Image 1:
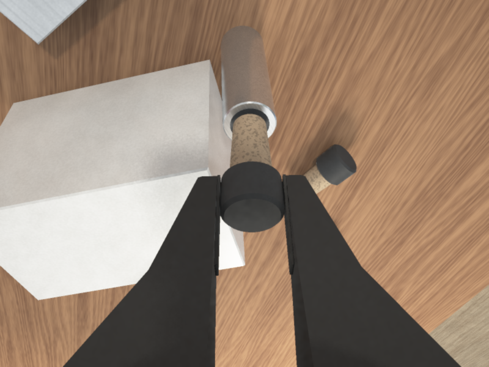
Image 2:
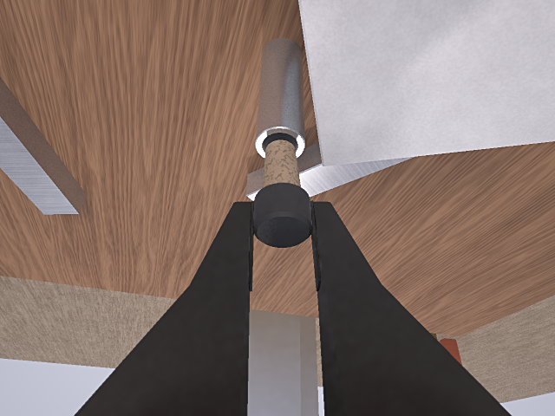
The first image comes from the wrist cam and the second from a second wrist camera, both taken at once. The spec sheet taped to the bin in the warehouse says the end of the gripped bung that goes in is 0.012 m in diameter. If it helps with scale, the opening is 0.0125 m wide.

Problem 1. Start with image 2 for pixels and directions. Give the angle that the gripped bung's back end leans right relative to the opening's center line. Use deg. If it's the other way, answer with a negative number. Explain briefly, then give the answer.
Tip at (280, 151)
30 mm back along its center line: (282, 221)
If it were straight, that would be at (278, 226)
The difference has a component of 3.8 px right
At about 3.42 px/mm, that's 3.8 / 3.42 = 1.1 mm
Its back end leans asin(1.1 / 30) = 2° that way, so its tip points left
Answer: 2
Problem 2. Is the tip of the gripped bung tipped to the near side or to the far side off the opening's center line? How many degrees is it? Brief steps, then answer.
If it were straight, the gripped bung would be seen about 46° from end-on
It's seen about 42° from end-on
Its back end leans 46 - 42 = 4° to the near side, so its tip points to the far side
Answer: Far side, 4 degrees
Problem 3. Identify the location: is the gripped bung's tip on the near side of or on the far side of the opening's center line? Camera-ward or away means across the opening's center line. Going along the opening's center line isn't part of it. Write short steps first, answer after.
Image 2: tip at (280, 151), opening at (280, 146)
Image 1: tip at (249, 126), opening at (249, 125)
Let g be the gap along the axis, d the offset away from image 2's camera, and s the offset to the right in image 2
s ≈ 0.2 mm
In image 2 it looks 1.9 mm out along the axis: 0.71 g + 0.7 d = 1.9
In image 1 it looks 0.5 mm out along the axis: 0.61 g - 0.79 d - 0.06 s = 0.5
Solving: g = 1.9 mm, d = 0.8 mm
Answer: Far side
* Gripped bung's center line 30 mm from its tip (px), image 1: (252, 203)
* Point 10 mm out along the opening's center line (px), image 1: (251, 145)
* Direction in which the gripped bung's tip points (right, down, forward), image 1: [-0.02, -0.76, 0.65]
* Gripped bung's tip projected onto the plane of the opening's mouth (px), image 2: (280, 147)
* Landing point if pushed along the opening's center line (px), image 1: (249, 123)
